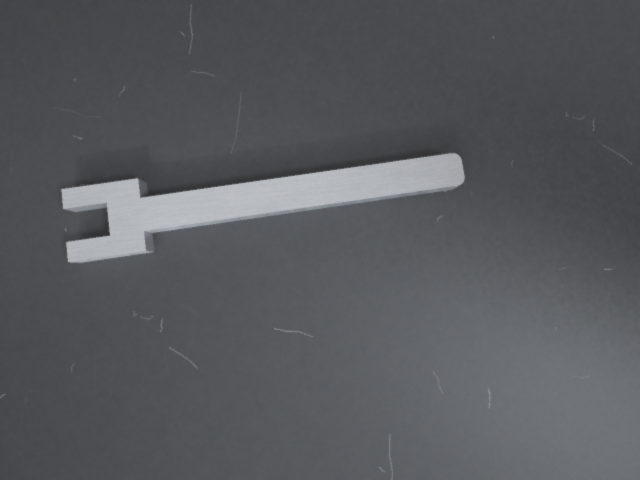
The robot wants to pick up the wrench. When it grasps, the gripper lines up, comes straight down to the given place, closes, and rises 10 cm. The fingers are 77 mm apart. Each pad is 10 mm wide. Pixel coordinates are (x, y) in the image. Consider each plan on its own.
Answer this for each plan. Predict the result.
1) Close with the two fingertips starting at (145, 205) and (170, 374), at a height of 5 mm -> A finger hits the wrench on the way in.
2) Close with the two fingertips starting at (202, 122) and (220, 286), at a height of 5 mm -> It's held firmly, and lifts cleanly.
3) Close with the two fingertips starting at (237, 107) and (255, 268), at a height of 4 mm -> It's held firmly, and lifts cleanly.
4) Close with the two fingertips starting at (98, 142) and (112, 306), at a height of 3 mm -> It's held firmly, and lifts cleanly.
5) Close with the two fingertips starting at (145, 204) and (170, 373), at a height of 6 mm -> A finger hits the wrench on the way in.
